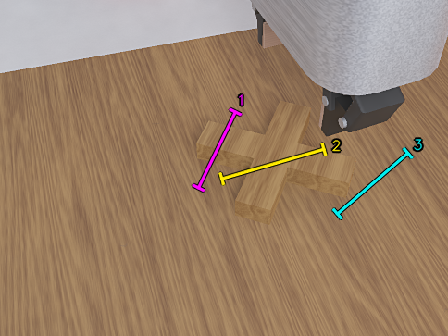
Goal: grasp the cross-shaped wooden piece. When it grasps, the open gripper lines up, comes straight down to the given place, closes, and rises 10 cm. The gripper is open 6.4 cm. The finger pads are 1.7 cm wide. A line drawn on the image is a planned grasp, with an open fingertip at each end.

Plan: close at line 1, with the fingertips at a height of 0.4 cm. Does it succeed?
Yes
